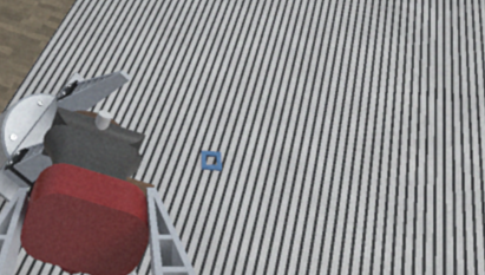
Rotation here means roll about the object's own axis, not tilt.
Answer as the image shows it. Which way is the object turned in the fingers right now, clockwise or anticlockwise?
clockwise
